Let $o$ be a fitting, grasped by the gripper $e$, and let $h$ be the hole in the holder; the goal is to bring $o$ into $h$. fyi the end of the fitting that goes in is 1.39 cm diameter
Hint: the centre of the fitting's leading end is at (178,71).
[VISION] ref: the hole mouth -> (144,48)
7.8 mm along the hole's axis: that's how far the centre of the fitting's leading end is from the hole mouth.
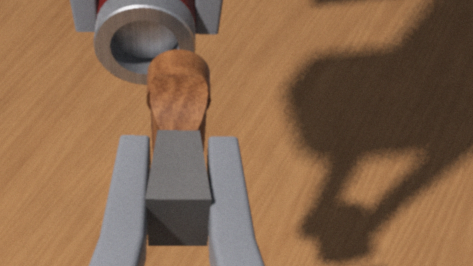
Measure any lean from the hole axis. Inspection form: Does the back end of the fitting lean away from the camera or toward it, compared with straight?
The back end leans 4° away from the camera.
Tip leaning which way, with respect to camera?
Toward the camera.
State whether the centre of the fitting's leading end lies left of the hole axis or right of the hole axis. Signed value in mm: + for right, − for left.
7.9
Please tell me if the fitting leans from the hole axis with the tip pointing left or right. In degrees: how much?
left, 1°
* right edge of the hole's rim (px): (178,50)
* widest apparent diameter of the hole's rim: 69 px
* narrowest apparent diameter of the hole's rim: 53 px
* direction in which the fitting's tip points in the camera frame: [-0.01, -0.81, 0.58]
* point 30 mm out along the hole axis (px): (138,145)
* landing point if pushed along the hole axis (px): (179,48)
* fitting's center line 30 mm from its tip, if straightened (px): (177,175)
